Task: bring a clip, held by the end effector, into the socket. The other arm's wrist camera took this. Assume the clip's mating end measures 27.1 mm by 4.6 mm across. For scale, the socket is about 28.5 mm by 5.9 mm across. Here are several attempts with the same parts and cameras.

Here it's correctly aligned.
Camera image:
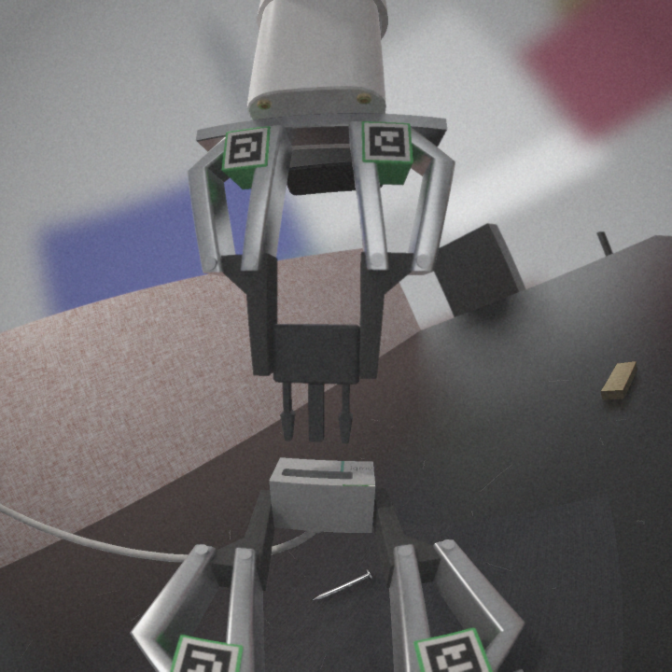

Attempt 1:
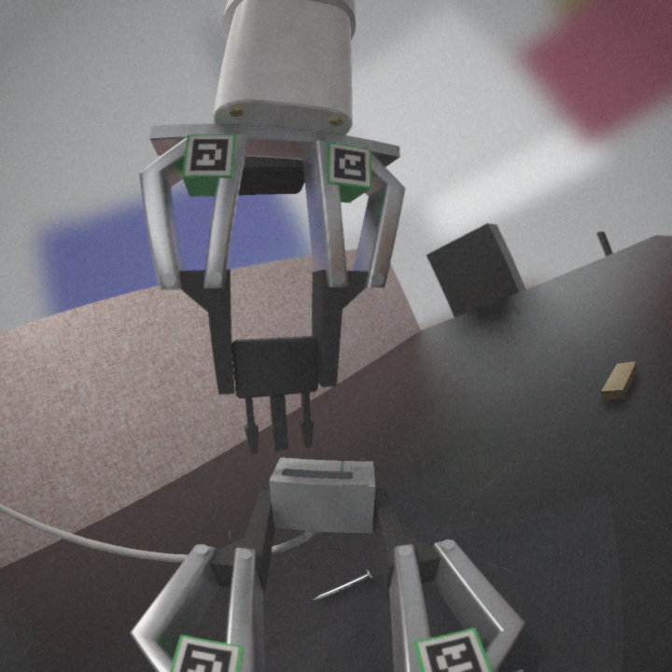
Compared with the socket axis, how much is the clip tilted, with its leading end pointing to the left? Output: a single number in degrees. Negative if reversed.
-1.3
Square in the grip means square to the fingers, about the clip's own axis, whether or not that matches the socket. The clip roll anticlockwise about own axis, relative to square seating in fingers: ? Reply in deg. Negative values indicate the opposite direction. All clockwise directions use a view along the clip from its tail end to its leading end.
0.0
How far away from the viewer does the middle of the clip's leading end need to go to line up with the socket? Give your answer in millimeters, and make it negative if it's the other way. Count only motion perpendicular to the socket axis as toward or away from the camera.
-4.0
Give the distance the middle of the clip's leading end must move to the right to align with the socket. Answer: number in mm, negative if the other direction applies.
14.0
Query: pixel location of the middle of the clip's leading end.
[280, 448]
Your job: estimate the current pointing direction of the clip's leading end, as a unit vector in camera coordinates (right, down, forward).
[0.01, 0.99, 0.12]

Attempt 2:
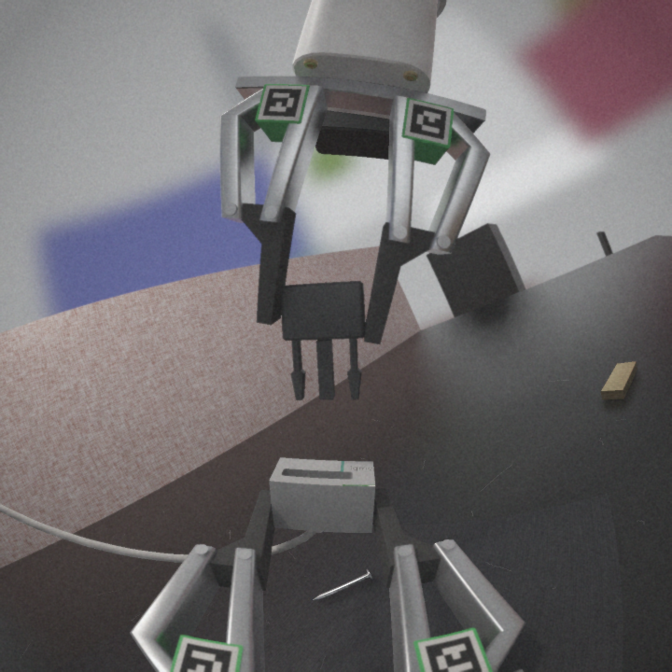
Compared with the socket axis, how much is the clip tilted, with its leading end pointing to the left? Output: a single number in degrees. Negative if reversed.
-3.1
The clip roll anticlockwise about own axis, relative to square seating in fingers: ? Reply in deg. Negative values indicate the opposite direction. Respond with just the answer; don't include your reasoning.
-4.4
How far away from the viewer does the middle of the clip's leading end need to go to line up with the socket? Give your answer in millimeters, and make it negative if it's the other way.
-5.9
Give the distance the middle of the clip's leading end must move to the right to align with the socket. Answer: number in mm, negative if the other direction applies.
-4.2
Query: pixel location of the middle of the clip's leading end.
[327, 398]
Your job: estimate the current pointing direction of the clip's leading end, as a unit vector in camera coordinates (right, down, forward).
[0.05, 0.99, 0.10]
